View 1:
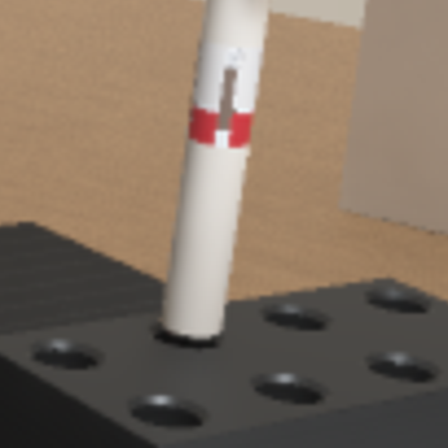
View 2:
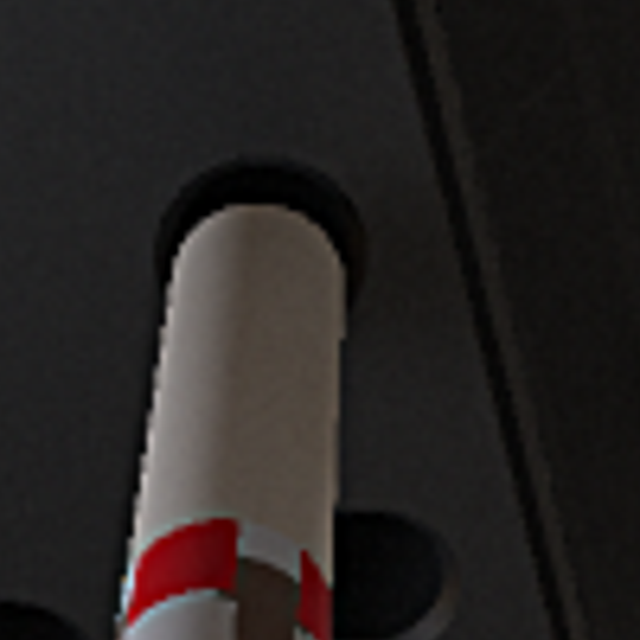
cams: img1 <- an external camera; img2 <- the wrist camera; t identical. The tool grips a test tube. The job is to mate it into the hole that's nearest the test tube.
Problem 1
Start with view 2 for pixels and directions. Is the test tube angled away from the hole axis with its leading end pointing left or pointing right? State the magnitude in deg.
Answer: right, 3°
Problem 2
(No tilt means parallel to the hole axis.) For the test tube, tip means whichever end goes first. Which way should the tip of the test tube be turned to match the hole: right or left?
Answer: Left
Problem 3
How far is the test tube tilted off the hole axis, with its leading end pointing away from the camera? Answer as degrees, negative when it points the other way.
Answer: 0
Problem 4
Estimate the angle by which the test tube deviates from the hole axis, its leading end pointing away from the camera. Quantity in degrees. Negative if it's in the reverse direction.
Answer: 0
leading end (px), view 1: [190, 327]
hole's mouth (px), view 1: [185, 335]
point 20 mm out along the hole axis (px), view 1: [193, 269]
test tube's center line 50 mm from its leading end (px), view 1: [214, 163]
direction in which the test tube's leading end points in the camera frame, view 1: [-0.10, 0.96, 0.25]
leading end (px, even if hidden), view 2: [258, 278]
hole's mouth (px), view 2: [261, 257]
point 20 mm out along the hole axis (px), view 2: [263, 356]
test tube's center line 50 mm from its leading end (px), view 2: [231, 556]
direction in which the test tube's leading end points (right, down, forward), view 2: [0.07, -0.67, 0.74]
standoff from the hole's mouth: 2.4 mm
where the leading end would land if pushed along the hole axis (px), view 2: [257, 267]
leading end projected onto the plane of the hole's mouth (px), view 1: [189, 335]
